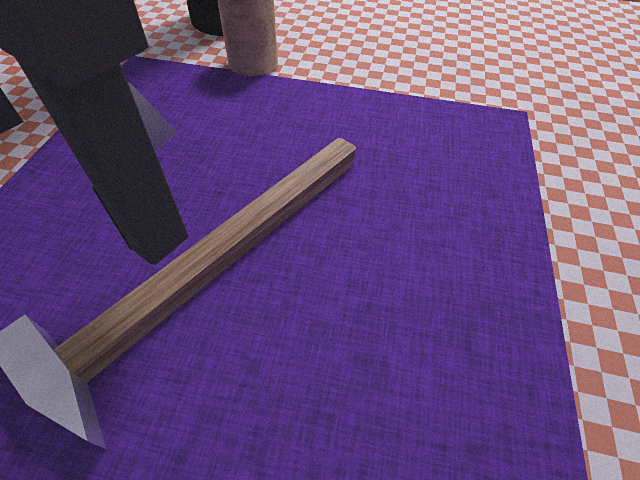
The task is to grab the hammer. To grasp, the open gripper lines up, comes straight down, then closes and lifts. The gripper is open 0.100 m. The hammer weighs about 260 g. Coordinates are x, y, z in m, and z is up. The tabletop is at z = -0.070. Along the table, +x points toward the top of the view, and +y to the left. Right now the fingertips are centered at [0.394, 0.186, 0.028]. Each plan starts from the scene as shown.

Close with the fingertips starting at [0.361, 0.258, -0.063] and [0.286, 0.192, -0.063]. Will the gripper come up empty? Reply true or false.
true

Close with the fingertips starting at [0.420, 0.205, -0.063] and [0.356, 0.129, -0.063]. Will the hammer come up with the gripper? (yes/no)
yes

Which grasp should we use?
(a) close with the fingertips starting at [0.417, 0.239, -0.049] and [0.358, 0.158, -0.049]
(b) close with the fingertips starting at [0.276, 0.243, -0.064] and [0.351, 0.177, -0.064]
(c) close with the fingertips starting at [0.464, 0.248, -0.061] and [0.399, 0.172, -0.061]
(b)
